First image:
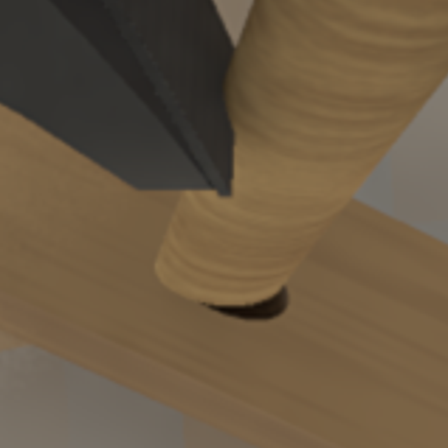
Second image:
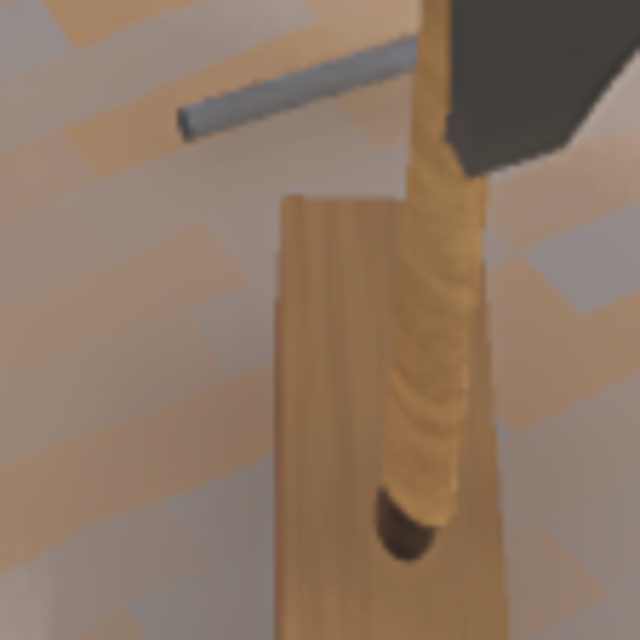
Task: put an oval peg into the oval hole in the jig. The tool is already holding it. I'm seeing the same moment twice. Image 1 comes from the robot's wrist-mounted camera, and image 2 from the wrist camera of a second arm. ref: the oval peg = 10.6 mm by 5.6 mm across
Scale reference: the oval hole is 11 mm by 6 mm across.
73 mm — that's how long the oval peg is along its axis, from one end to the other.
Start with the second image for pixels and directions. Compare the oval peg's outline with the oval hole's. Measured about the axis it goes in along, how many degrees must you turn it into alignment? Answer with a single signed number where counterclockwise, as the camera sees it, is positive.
-23 degrees

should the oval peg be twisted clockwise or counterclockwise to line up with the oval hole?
clockwise

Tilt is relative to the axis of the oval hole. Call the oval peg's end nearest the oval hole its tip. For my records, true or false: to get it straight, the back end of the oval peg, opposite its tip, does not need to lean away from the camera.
True

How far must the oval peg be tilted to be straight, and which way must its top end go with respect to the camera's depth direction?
7 degrees, top end toward the camera

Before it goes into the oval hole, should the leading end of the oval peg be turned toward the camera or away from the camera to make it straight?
away

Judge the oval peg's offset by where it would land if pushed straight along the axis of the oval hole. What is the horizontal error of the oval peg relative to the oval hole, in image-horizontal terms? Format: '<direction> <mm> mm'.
right 0.8 mm
